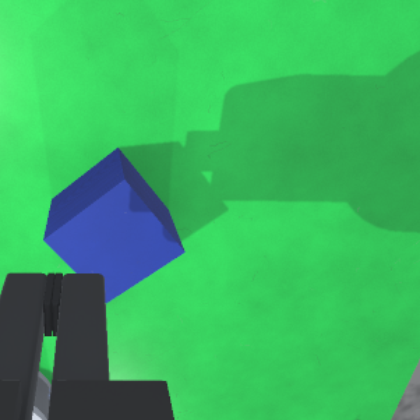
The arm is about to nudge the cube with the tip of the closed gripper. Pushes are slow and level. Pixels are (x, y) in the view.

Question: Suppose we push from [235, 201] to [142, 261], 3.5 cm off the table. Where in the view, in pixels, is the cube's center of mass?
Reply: [112, 223]

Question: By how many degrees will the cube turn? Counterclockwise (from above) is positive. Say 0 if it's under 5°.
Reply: -45
